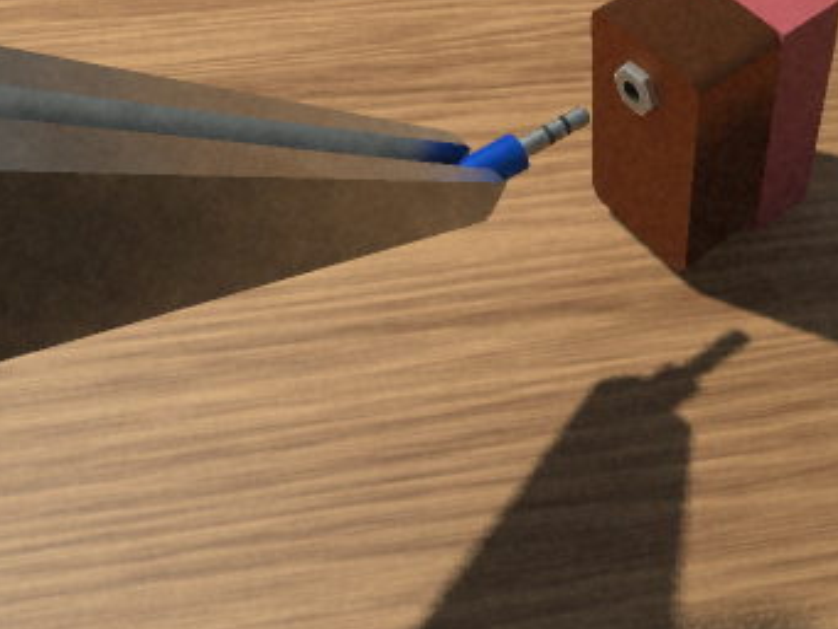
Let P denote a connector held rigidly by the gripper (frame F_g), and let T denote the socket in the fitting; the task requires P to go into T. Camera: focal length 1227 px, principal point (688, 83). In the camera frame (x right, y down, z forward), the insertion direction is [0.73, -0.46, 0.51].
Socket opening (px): (631, 91)
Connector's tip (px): (585, 113)
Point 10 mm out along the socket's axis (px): (587, 118)
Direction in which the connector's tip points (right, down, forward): [0.76, -0.43, 0.48]
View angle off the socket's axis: 62°
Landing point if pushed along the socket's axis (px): (631, 85)
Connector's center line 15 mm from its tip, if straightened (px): (515, 157)

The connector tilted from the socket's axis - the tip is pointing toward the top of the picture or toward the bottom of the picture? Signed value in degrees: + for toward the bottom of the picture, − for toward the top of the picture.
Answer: +2

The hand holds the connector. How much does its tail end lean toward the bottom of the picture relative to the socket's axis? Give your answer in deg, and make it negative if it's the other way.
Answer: -2
